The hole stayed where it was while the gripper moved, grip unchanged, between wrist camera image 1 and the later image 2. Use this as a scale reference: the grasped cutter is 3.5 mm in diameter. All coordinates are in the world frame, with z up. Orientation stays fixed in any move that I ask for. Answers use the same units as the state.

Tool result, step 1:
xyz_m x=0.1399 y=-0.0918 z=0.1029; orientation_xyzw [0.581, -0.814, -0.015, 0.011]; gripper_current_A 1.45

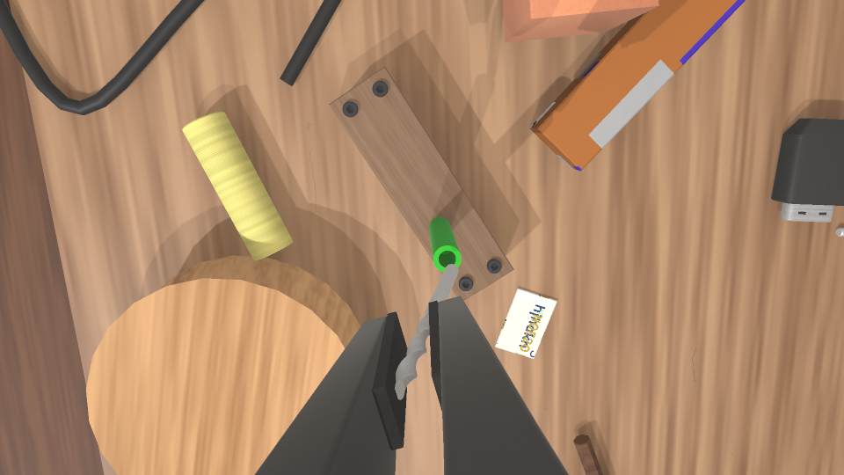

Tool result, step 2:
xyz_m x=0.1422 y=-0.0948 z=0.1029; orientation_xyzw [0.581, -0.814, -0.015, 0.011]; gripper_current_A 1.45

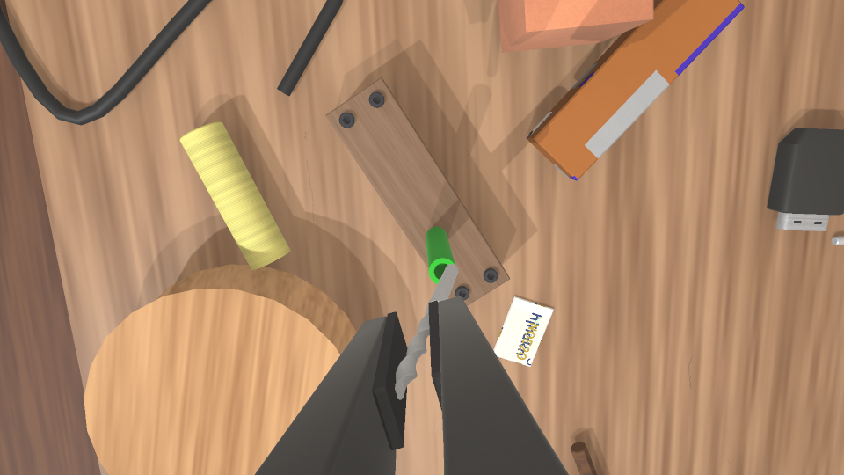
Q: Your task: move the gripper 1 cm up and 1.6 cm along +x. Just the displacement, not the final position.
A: x=0.0160 y=0.0000 z=0.0100

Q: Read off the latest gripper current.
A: 1.45 A
